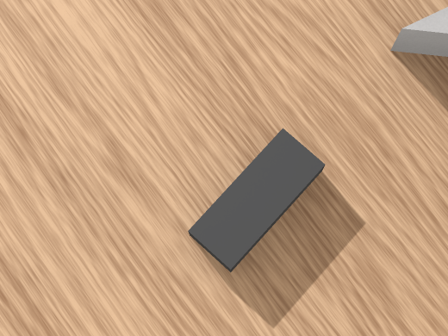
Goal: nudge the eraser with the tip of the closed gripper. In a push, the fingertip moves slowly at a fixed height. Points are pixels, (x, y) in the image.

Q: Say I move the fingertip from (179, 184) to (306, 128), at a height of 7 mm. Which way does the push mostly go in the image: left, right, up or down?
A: right

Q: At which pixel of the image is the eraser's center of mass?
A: (256, 200)

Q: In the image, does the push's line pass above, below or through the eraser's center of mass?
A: Above it

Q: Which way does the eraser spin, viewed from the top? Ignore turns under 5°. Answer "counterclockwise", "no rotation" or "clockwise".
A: clockwise
